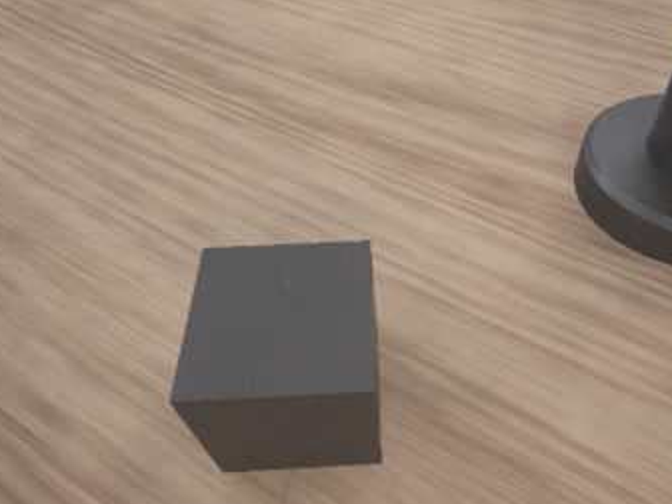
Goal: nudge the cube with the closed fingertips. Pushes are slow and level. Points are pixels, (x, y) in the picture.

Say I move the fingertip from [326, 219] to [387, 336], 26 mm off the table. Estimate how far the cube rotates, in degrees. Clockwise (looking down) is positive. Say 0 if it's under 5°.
42
